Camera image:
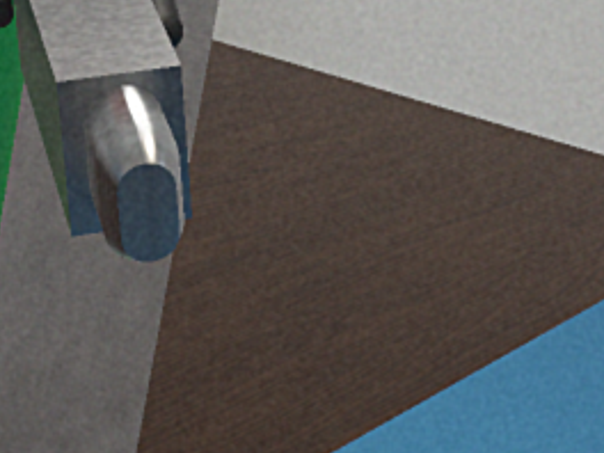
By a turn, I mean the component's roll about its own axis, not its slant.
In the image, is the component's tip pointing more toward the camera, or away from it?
toward
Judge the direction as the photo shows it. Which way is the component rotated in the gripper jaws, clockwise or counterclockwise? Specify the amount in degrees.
16 degrees counterclockwise
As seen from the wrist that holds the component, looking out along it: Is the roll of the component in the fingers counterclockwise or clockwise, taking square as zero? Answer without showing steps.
clockwise
